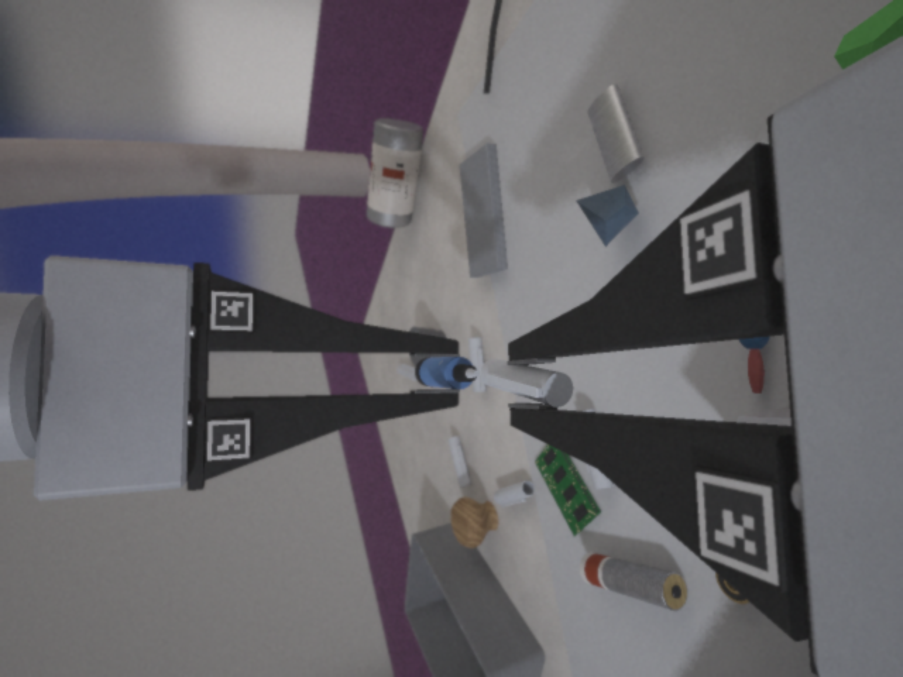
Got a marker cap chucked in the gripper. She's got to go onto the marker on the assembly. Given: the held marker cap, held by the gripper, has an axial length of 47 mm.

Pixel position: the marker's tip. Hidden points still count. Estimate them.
(476, 373)

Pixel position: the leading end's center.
(492, 372)

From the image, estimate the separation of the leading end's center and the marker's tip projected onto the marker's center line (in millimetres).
23

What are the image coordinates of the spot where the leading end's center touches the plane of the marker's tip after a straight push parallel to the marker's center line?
(469, 371)

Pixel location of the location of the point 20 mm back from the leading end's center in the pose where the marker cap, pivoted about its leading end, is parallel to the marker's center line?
(516, 373)

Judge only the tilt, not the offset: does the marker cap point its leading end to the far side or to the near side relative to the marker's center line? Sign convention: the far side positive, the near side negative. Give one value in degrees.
-1

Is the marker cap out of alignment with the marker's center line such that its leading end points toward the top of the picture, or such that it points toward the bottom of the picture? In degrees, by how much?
6° up

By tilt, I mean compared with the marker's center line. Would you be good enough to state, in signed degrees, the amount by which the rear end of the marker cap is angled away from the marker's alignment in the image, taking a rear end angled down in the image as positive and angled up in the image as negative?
+6°

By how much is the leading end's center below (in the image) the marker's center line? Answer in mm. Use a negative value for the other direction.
-1

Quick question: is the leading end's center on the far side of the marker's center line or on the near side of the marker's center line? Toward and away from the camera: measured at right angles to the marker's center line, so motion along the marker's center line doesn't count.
near side

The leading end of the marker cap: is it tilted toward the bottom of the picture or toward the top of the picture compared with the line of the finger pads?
up
